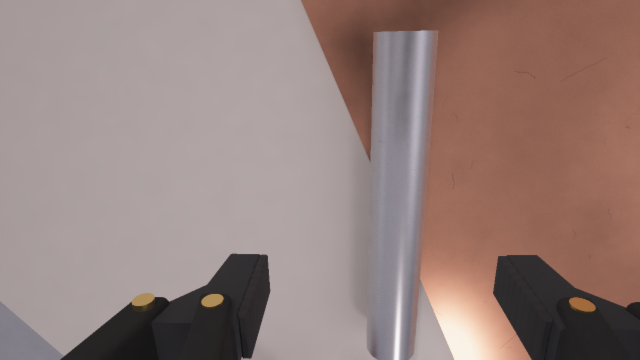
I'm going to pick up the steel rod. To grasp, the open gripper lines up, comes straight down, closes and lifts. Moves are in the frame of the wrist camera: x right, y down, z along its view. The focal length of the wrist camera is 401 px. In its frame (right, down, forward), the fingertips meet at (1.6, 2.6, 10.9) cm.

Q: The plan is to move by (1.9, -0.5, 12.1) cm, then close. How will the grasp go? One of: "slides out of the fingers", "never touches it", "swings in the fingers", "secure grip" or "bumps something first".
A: secure grip

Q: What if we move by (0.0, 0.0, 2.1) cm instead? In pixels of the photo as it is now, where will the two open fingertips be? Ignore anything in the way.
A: (277, 258) and (466, 259)

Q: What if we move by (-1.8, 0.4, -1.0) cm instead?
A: (191, 298) and (438, 300)

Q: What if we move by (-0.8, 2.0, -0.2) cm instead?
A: (240, 348) and (468, 352)

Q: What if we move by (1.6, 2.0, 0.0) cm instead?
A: (326, 346) and (554, 350)

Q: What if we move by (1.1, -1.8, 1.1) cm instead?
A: (311, 205) and (516, 205)

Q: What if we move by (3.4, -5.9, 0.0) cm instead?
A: (391, 59) and (620, 53)

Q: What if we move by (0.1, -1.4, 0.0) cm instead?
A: (272, 220) and (498, 220)

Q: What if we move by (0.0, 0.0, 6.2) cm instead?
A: (287, 239) and (430, 239)
